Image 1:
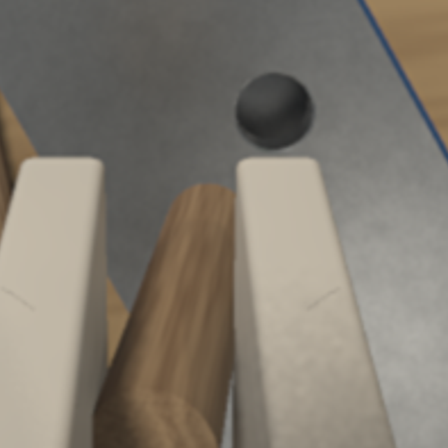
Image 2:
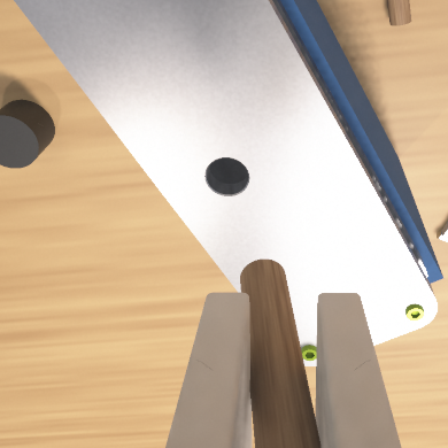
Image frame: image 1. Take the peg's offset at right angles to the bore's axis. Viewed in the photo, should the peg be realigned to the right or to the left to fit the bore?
Right
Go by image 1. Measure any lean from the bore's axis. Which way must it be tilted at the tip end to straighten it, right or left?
left
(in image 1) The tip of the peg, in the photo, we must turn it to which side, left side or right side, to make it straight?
left
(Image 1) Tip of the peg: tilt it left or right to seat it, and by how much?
Left by 8°
